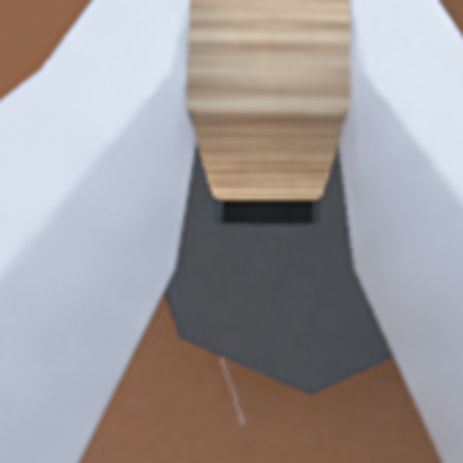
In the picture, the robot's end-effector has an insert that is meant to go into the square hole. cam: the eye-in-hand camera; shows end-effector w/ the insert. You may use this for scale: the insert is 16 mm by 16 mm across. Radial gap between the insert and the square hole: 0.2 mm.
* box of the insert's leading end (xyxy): [211, 91, 322, 199]
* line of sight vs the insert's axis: 12.7°
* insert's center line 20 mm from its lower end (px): [268, 109]
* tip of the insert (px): [268, 144]
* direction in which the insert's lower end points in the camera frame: [-0.07, 0.33, 0.94]
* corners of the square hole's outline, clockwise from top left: [221, 126], [317, 127], [316, 223], [217, 223]
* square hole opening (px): [268, 174]
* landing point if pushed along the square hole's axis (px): [267, 173]
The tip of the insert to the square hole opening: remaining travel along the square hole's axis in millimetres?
Hard to tell when looking along the axis: about 19 to 37 mm. A look from the side would settle it.
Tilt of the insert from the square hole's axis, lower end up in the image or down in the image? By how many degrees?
0.1° up
